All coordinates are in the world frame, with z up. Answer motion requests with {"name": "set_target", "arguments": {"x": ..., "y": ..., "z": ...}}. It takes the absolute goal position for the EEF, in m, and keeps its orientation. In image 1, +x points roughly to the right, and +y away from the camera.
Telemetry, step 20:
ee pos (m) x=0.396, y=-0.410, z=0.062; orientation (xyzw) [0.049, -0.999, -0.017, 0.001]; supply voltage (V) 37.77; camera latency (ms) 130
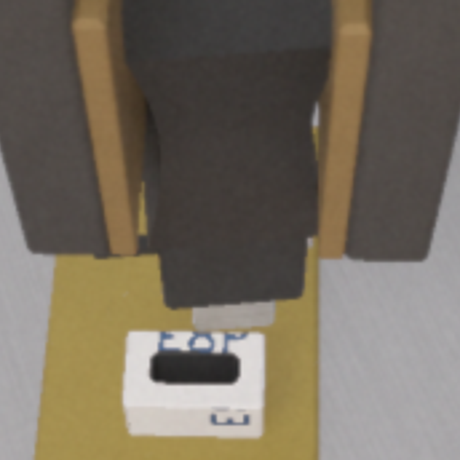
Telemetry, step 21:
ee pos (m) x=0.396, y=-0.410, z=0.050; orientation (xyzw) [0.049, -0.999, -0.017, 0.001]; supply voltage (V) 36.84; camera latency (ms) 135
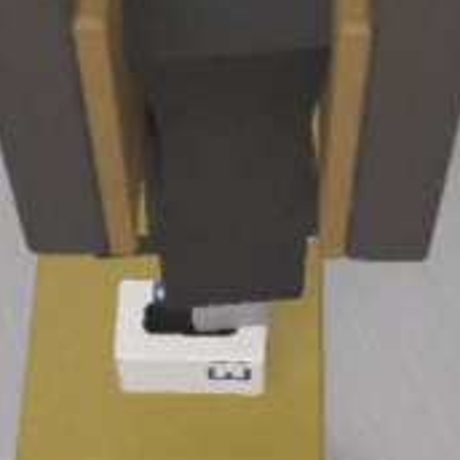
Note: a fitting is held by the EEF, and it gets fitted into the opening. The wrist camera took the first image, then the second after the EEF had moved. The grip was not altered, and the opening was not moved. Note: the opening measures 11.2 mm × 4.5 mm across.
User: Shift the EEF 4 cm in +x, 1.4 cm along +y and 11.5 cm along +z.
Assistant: {"name": "set_target", "arguments": {"x": 0.436, "y": -0.396, "z": 0.165}}
